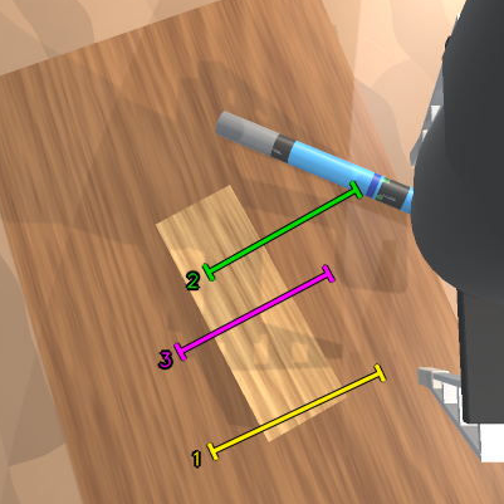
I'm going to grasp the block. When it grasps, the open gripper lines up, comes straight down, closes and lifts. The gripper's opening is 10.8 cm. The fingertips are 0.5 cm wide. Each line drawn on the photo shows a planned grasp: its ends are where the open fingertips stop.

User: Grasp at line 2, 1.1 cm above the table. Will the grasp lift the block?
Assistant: No
